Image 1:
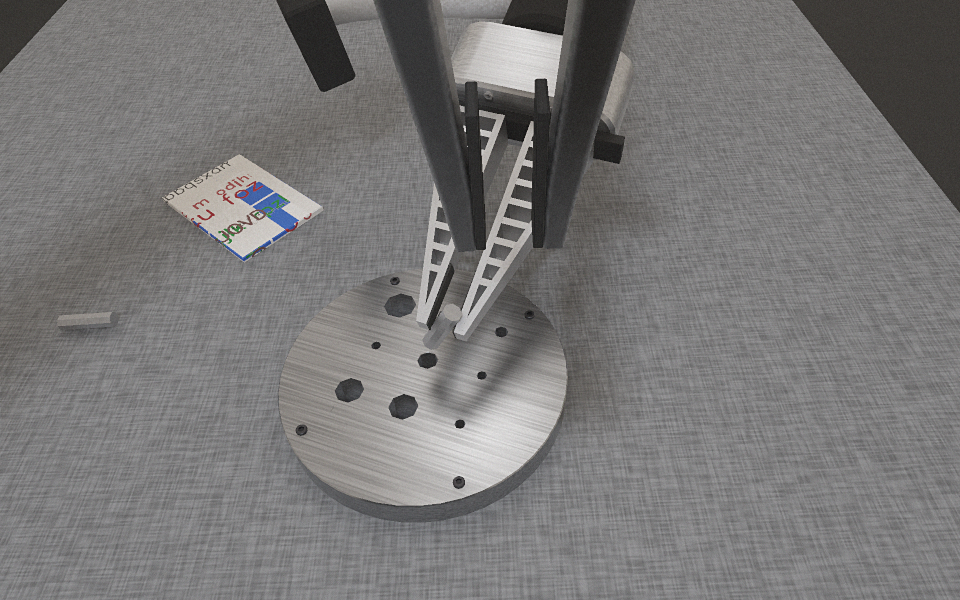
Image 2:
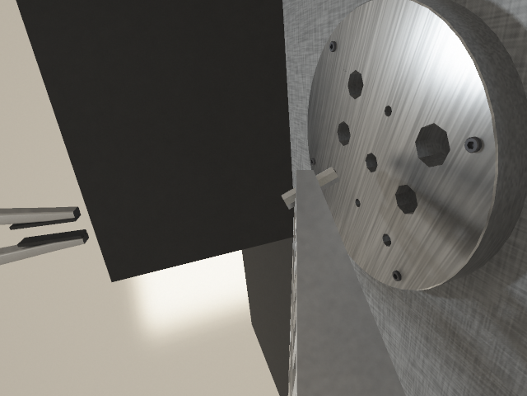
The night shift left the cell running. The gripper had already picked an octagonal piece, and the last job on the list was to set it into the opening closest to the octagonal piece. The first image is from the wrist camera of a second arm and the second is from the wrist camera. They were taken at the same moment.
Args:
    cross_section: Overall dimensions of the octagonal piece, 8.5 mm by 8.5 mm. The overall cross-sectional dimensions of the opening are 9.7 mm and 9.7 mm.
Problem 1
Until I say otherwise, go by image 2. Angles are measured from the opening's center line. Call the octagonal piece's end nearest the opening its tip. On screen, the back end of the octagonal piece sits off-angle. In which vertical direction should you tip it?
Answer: Up

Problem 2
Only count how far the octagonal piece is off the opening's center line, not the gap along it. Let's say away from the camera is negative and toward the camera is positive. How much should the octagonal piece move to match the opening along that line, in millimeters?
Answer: +5 mm

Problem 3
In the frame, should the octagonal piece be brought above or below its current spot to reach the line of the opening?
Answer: Above

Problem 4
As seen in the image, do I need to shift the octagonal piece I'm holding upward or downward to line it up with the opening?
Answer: upward

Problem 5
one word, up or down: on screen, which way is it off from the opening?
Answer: down

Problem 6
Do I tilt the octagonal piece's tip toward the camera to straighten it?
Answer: No.

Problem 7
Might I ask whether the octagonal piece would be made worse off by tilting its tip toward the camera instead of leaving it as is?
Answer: Yes

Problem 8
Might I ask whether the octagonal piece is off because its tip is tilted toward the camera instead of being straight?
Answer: Yes
